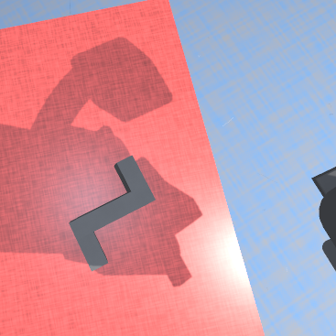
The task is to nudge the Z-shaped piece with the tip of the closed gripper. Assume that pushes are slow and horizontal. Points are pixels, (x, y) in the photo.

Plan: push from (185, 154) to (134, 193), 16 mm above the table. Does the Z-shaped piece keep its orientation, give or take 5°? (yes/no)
yes
